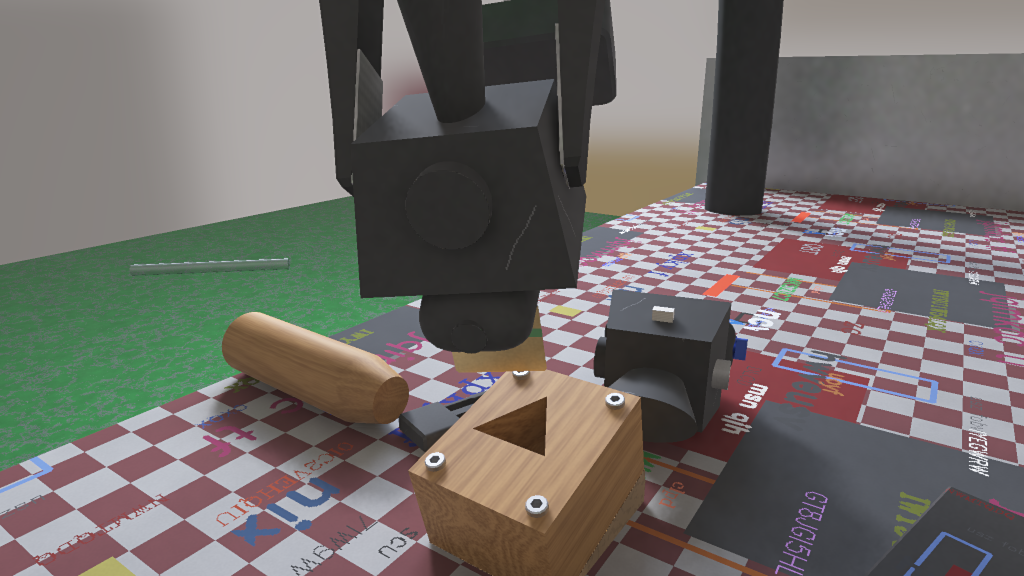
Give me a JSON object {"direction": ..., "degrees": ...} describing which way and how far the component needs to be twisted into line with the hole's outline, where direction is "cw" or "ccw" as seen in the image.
{"direction": "cw", "degrees": 26}
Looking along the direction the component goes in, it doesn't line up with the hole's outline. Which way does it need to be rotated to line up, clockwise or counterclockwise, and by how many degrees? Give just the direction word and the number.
clockwise 26
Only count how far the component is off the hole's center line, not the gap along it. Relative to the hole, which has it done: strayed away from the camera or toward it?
toward
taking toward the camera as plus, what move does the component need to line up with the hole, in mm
-2.2 mm
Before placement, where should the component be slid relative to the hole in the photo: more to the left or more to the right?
It should be slid more to the right.
